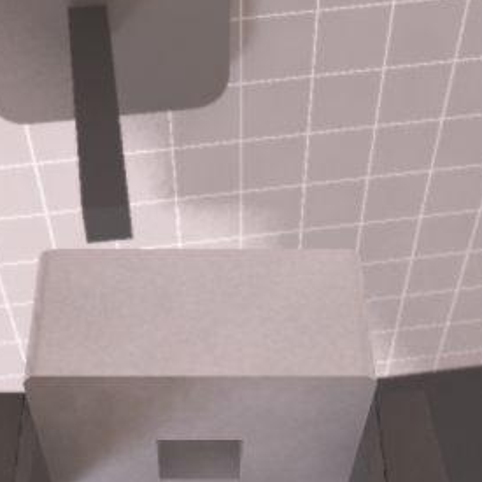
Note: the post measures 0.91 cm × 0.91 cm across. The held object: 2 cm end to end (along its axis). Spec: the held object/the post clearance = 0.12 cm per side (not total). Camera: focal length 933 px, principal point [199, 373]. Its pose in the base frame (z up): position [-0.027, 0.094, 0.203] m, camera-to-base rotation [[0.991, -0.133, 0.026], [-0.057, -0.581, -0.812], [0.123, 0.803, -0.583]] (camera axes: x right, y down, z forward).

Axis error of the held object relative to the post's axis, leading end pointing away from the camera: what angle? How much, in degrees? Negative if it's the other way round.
-2.4

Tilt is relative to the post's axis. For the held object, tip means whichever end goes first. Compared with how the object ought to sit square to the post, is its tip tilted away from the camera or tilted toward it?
Toward it

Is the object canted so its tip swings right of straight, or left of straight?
Right

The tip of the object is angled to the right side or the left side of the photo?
It is angled to the right side.

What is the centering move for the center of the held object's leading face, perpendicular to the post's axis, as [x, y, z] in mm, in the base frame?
[-13.2, -16.9, 0.0]
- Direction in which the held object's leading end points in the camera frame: [0.00, -0.83, 0.55]

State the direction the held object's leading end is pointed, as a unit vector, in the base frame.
[0.13, 0.04, -0.99]

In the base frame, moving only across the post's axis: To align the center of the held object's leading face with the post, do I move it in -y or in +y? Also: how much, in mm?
16.9 mm -y
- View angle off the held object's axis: 54.7°
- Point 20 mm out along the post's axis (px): [115, 304]
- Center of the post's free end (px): [107, 224]
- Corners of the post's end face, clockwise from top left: [81, 209], [129, 204], [133, 238], [86, 243]
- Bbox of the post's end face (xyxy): [81, 204, 133, 243]

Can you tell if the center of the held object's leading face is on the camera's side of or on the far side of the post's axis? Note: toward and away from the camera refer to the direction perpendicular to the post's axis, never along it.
Camera's side

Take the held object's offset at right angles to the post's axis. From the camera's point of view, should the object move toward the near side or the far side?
Toward the far side.
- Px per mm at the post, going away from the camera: 3.8
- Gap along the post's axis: 43.9 mm

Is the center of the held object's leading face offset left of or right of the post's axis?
Right
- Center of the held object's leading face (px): [199, 341]
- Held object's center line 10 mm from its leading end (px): [199, 398]
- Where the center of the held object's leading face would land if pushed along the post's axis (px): [169, 147]
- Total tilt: 7.5°
